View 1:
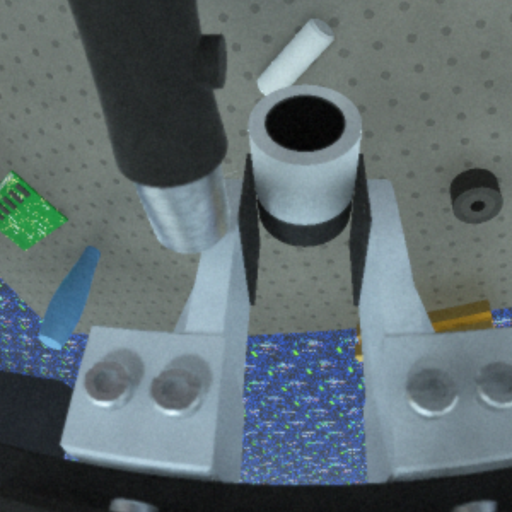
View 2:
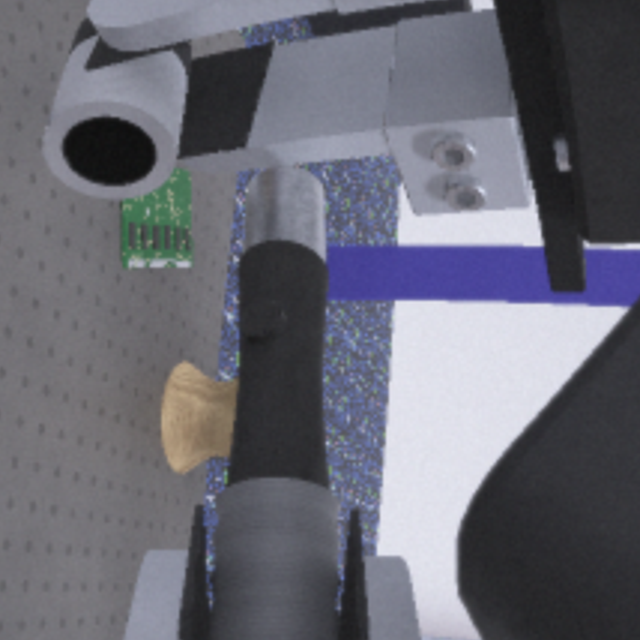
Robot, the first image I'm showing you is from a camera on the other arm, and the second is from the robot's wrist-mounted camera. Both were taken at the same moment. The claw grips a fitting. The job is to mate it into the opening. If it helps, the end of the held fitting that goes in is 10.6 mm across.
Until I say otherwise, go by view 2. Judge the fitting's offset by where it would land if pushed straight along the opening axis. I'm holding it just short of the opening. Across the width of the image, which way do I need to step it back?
To the left.
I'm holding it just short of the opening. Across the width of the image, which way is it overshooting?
To the right.
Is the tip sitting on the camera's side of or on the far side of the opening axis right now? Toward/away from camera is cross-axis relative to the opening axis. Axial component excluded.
Far side
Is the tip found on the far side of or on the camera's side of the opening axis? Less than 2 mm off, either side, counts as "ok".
Far side
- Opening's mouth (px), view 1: (305, 121)
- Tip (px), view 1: (192, 221)
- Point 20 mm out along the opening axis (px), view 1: (305, 12)
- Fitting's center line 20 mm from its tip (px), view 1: (160, 112)
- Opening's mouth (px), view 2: (109, 152)
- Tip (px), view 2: (285, 192)
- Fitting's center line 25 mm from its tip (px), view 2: (281, 341)
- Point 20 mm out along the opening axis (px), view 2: (85, 267)
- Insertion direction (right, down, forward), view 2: [0.04, -0.90, 0.44]
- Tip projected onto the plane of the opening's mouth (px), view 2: (285, 191)
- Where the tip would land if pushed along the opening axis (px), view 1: (192, 221)
